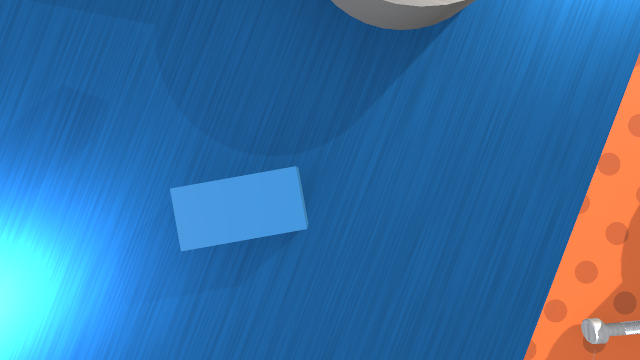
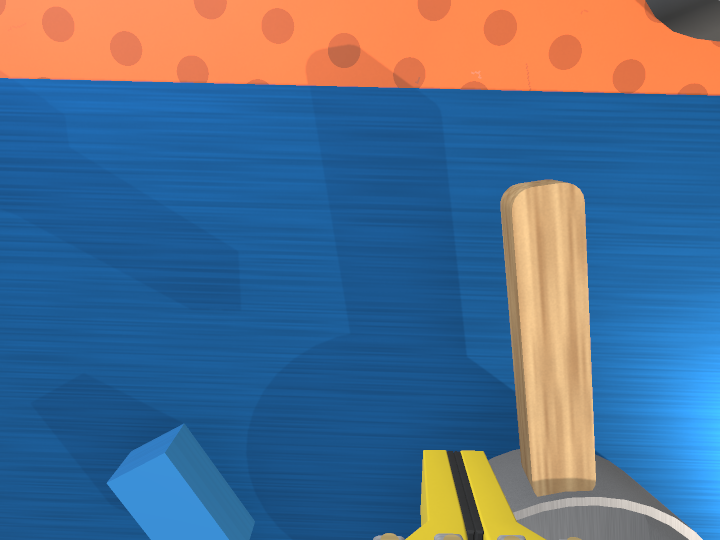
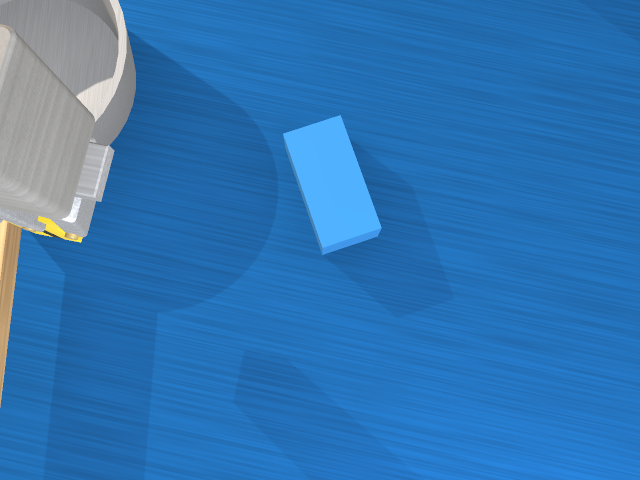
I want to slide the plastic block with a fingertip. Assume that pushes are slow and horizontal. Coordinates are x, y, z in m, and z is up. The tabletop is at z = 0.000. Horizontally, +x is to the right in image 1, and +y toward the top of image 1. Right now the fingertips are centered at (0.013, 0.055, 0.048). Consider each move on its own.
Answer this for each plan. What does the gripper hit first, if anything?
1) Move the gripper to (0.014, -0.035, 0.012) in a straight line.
The plastic block
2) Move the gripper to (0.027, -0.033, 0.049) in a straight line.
Nothing
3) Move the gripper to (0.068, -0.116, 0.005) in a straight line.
The plastic block
